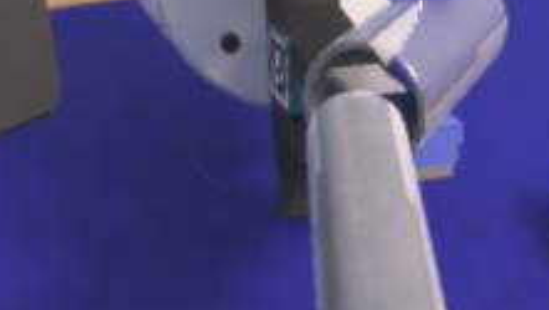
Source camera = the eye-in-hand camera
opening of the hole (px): (362, 109)
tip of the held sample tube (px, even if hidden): (356, 137)
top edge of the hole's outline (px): (362, 48)
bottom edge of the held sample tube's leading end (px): (356, 180)
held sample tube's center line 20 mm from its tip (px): (364, 196)
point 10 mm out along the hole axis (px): (341, 129)
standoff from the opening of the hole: 11 mm
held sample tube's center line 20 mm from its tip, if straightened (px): (309, 184)
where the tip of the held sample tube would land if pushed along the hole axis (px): (379, 114)
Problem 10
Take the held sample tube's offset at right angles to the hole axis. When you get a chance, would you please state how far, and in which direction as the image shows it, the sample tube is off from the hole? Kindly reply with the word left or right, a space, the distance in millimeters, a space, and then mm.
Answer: right 3 mm
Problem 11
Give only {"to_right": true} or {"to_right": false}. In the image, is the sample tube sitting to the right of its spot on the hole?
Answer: {"to_right": true}
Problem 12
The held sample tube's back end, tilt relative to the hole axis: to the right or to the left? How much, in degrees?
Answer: 23 deg right
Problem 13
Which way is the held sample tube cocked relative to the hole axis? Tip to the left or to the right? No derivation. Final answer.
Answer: left
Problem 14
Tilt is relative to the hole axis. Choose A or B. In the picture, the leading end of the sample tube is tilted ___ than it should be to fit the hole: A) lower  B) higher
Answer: B
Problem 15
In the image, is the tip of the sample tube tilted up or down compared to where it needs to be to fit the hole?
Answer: up
